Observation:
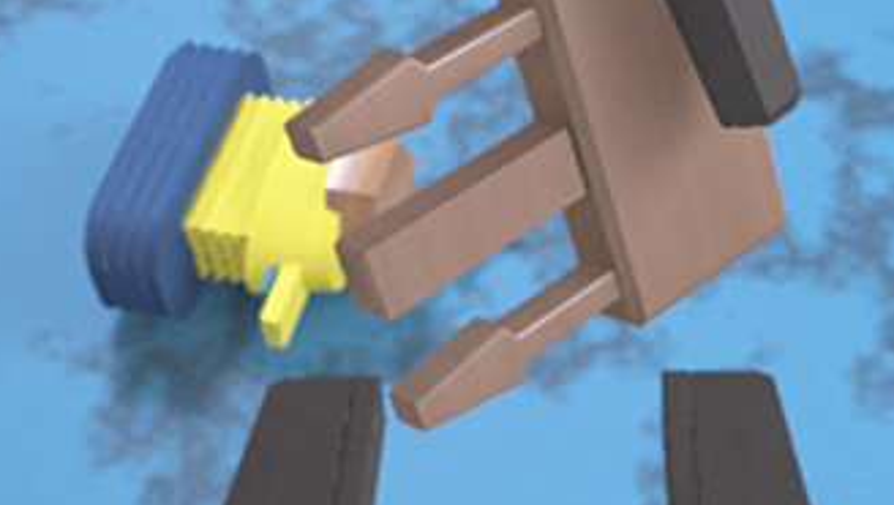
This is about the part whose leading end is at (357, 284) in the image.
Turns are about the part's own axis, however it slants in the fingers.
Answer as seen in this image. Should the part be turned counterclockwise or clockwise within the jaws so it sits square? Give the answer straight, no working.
counterclockwise
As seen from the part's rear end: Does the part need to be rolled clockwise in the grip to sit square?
yes
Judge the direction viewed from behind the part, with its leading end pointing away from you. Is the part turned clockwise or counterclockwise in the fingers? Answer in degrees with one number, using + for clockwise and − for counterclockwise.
-11
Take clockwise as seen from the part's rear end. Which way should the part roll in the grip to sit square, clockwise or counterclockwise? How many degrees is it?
clockwise, 11 deg
